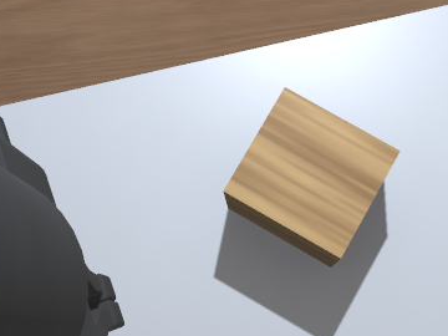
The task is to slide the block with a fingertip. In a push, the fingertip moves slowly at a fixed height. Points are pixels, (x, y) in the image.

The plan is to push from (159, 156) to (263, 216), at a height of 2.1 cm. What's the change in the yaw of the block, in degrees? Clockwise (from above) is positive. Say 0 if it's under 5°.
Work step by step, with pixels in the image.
In the image, it goes mostly right.
The center of mass is at (309, 181).
The push's line passes below the center of mass.
Pushing right, below the center of mass, turns it counterclockwise.
Answer: -35
